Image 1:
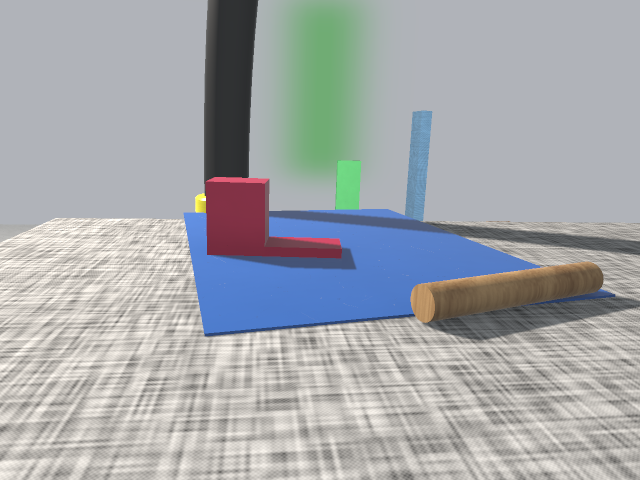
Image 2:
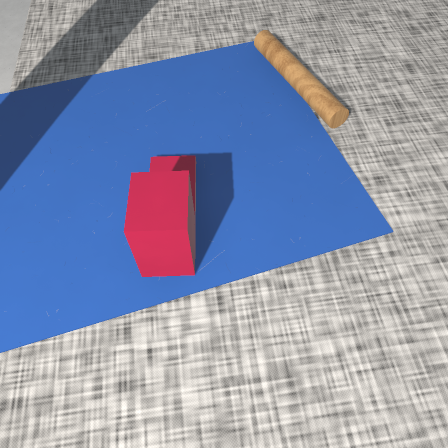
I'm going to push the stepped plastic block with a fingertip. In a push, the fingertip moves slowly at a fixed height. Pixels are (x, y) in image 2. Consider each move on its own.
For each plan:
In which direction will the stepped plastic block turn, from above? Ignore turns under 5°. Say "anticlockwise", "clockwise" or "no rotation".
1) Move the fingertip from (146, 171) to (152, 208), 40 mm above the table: anticlockwise
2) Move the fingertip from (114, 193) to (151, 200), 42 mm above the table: clockwise
